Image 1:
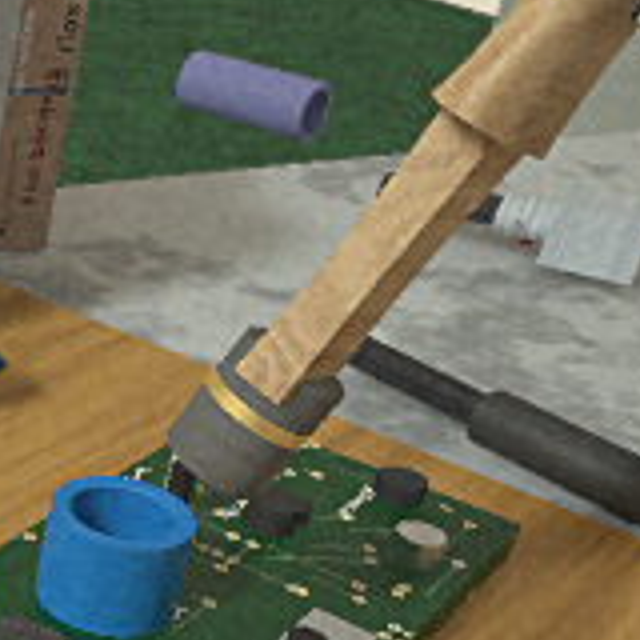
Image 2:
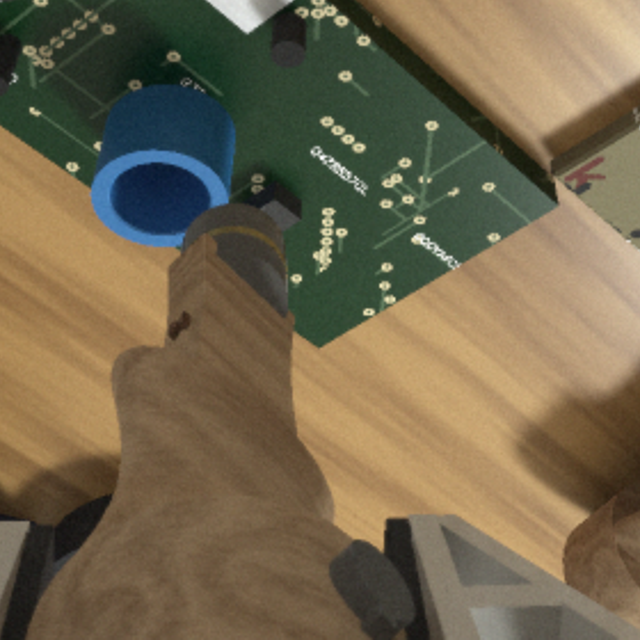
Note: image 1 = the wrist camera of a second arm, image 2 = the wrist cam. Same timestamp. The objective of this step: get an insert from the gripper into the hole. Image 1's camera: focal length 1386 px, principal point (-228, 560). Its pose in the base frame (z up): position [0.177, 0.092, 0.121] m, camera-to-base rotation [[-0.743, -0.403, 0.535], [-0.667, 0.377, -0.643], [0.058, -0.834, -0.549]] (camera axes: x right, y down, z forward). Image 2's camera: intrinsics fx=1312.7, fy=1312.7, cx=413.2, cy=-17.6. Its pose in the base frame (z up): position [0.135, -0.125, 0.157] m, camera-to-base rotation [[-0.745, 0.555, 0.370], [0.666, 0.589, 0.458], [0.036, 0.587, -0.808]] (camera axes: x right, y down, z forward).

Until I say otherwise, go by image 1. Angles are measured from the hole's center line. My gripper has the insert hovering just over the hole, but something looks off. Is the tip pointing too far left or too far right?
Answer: Too far left.
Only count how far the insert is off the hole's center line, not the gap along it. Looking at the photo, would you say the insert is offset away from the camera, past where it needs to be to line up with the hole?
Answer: No
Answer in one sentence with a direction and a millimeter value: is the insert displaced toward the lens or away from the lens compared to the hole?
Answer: It is displaced 8.0 mm toward the lens.
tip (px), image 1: (210, 465)
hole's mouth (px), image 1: (123, 511)
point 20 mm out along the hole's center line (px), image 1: (156, 366)
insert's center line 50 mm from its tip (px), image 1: (537, 67)
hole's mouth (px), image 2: (159, 200)
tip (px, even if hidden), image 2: (233, 249)
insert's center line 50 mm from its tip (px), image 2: (224, 489)
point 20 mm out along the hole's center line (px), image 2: (139, 320)
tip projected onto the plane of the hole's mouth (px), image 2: (241, 175)
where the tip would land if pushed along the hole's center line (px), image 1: (185, 559)
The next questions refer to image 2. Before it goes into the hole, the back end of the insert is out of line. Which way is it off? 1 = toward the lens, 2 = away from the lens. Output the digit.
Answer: 1
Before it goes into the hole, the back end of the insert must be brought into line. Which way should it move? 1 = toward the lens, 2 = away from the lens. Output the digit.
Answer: 2
